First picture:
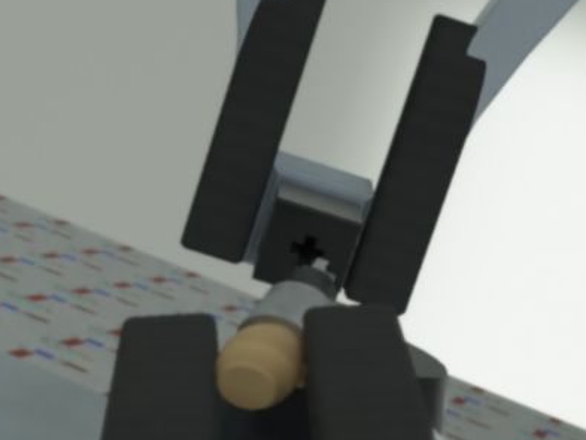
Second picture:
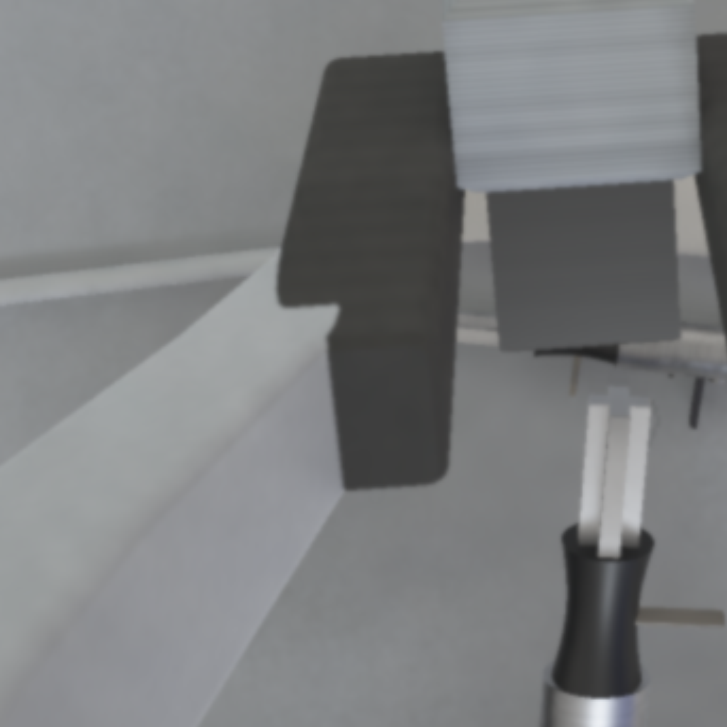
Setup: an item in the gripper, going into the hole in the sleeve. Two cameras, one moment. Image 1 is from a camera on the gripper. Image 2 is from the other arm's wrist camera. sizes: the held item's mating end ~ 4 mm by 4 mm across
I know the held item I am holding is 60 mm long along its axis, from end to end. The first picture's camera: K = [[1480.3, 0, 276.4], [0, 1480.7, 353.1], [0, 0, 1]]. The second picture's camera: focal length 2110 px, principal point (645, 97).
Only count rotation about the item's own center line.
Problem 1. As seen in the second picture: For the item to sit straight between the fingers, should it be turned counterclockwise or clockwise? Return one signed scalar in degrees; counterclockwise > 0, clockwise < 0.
-20
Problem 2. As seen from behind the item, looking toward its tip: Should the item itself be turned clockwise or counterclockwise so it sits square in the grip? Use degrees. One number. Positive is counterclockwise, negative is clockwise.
20
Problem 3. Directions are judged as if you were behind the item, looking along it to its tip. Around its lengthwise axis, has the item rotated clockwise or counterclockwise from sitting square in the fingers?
Clockwise
